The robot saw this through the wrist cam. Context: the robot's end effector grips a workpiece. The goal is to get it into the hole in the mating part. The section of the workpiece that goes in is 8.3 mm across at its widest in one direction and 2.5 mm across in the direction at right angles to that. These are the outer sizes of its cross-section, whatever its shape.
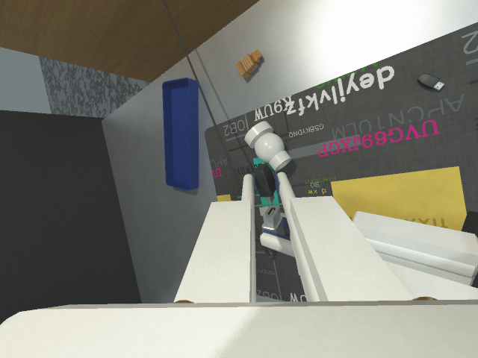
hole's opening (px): x=271, y=211
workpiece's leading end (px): x=271, y=200
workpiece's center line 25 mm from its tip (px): x=260, y=167
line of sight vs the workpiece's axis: 56°
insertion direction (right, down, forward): [0.13, 0.89, 0.43]
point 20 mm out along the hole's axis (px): x=269, y=184
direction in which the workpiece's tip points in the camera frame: [0.33, 0.84, 0.43]
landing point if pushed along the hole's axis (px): x=272, y=209

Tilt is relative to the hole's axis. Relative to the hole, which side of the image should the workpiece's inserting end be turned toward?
Left

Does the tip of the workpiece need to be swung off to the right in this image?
No.

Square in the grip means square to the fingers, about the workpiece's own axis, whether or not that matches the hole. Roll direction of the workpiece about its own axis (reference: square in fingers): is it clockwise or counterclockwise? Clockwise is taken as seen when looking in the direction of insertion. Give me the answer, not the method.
clockwise

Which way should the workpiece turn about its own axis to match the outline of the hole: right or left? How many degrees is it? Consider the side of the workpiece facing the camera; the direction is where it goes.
Hard to tell from this view: somewhere between 6° left and 27° right. A closer look or another angle would help.
